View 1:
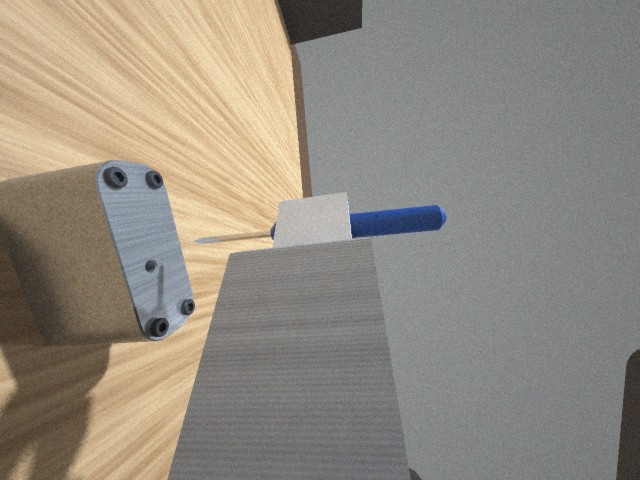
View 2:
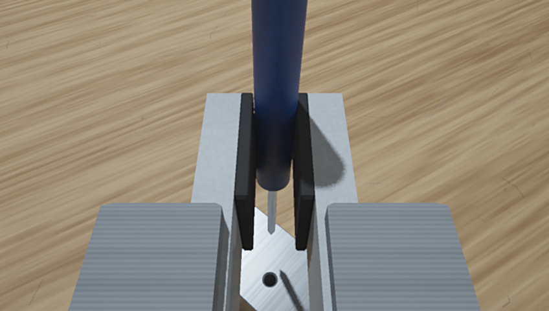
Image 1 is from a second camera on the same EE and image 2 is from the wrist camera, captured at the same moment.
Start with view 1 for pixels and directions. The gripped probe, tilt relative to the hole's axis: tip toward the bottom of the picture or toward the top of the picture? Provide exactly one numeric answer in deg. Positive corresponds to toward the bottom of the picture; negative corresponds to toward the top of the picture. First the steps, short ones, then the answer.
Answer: Tip at (193, 241)
50 mm back along its center line: (337, 227)
If it were straight, that would be at (336, 224)
The difference has a component of 2.7 px toward the bottom of the picture
At about 3.17 px/mm, that's 2.7 / 3.17 = 0.9 mm
Its back end leans asin(0.9 / 50) = 1° that way, so its tip points toward the top of the picture
Answer: -1

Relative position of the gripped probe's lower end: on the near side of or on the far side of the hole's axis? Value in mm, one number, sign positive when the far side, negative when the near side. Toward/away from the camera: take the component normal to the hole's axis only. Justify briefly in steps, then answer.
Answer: View 1: tip at (193, 241), hole at (151, 266)
View 2: tip at (271, 234), hole at (269, 279)
Let g be the gap along the axis, d the offset away from view 1's camera, and s the offset downward in view 1
s ≈ -6.8 mm
In view 1 it looks 12.2 mm out along the axis: 0.71 g + 0.7 d + 0.03 s = 12.2
In view 2 it looks 0.7 mm across the axis (right is positive): 0.81 d + 0.59 s = 0.7
Solving: g = 11.7 mm, d = 5.8 mm
Answer: 5.8

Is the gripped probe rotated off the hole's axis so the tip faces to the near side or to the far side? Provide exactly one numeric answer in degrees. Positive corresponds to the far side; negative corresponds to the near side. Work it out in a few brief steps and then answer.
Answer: If it were straight, the gripped probe would be seen about 53° from end-on
It's seen about 54° from end-on
Its back end leans 54 - 53 = 1° to the far side, so its tip points to the near side
Answer: -1

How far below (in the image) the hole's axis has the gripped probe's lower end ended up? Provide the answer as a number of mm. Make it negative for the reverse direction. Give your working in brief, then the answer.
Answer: Tip at (193, 241), hole at (151, 266)
Gap along the axis ≈ 11.8 mm
Pushed straight in, it lands at (163, 245)
Its miss has a component of 20.0 px toward the top of the picture
Scale that way ≈ 2.93 px/mm
Offset = 20.0 / 2.93 = 6.8 mm
Answer: -6.8

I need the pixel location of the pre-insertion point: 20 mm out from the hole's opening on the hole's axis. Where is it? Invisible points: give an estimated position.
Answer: (206, 260)

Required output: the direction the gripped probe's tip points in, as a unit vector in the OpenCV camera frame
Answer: [-0.99, 0.09, 0.13]

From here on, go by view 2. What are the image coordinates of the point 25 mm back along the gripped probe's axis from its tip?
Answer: (272, 189)

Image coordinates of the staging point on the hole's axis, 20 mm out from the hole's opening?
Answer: (269, 253)

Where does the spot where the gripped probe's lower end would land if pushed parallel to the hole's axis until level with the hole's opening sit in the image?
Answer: (271, 251)

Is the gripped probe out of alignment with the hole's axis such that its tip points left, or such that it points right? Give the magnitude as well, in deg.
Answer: 1° left
